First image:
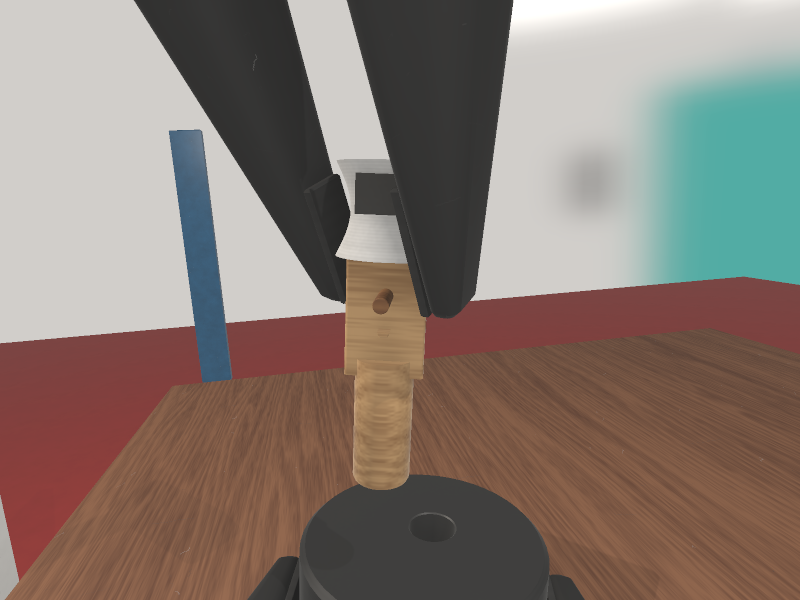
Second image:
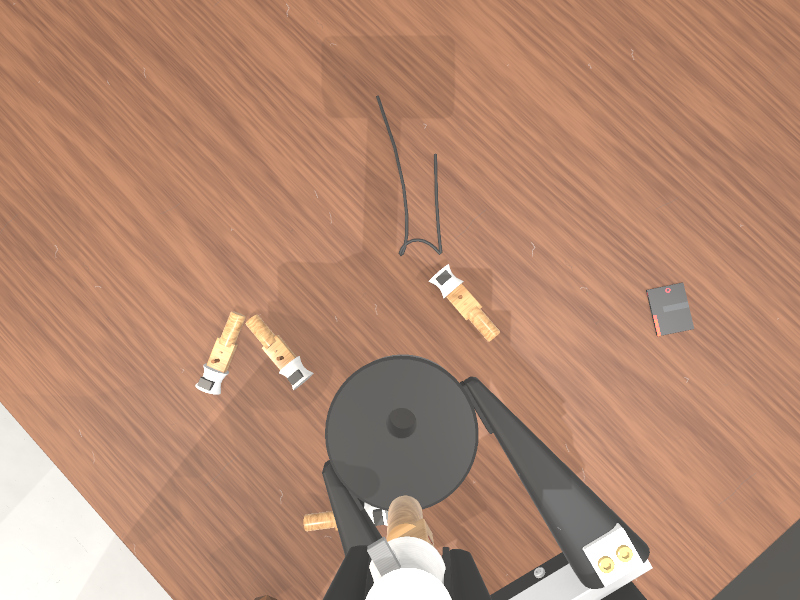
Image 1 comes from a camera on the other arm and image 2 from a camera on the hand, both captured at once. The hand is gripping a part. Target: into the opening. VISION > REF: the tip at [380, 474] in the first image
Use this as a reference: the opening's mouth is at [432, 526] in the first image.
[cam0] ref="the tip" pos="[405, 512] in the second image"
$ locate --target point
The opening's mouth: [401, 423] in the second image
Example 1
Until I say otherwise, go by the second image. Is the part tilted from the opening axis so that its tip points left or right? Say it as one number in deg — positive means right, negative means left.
-2
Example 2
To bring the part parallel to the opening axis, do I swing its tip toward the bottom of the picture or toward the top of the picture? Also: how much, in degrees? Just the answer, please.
Down, 1 deg
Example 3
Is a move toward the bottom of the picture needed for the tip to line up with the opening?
No
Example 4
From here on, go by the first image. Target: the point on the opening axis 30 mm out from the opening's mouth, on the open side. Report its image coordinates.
[436, 405]
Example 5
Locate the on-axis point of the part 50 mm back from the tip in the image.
[390, 204]
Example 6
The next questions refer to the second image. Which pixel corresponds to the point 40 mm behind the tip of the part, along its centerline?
[407, 574]
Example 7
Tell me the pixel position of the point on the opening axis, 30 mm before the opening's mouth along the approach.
[399, 439]
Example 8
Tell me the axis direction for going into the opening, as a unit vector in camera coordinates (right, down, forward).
[0.03, 0.08, 1.00]
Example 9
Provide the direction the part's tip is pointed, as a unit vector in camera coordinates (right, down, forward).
[0.00, 0.06, 1.00]
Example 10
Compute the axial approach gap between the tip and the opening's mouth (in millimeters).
24.2 mm
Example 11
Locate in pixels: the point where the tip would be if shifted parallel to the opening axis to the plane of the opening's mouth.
[406, 489]
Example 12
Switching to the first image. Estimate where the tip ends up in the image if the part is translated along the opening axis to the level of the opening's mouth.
[378, 588]
